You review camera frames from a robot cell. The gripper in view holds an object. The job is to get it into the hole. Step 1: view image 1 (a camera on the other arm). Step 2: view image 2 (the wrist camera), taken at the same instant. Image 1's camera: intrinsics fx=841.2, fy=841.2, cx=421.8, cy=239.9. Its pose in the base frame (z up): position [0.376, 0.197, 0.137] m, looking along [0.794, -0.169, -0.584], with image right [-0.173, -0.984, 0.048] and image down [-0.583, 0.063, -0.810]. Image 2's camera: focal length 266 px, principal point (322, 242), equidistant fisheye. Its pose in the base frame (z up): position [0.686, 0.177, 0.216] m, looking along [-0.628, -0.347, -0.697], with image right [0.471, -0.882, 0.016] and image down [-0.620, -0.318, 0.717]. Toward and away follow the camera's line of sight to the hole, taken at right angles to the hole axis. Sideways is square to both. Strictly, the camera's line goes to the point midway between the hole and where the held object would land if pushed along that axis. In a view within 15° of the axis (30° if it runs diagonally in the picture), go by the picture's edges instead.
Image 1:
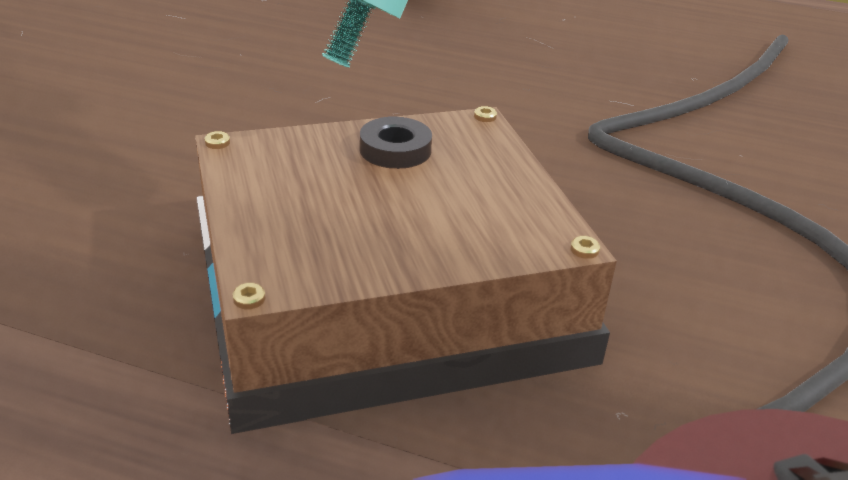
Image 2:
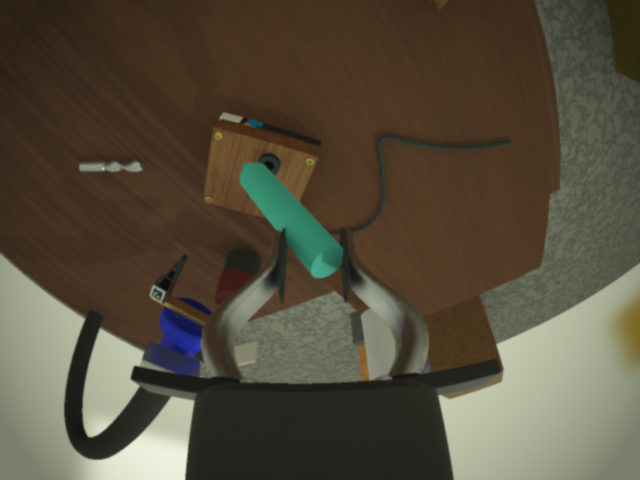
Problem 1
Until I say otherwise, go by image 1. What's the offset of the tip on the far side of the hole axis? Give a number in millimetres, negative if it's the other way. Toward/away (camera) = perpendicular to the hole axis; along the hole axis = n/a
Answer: 2.1

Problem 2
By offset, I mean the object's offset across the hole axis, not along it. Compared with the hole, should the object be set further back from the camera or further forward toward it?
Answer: Further forward

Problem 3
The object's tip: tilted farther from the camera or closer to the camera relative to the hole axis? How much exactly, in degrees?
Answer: Closer, 21°

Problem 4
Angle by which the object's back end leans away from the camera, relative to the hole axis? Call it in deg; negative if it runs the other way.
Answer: 21

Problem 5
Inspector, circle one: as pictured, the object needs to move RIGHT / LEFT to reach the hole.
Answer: Right

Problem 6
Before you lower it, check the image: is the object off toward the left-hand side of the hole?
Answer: Yes

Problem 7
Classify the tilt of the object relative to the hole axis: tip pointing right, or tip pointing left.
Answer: Left
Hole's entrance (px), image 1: (396, 133)
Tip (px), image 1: (335, 61)
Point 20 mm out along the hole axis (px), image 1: (398, 64)
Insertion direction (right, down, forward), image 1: [-0.05, 0.81, 0.58]
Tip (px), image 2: (246, 167)
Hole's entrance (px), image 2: (268, 166)
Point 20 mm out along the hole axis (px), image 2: (264, 179)
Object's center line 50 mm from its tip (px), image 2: (273, 198)
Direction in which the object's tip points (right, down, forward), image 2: [-0.53, -0.58, 0.62]
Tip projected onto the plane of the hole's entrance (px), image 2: (251, 155)
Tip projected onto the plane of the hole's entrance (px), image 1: (336, 128)
